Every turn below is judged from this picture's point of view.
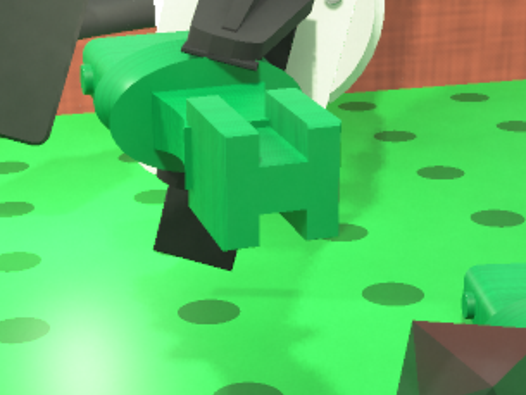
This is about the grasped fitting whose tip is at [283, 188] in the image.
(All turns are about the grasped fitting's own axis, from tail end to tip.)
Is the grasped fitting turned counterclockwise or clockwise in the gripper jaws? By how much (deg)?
counterclockwise, 15 degrees
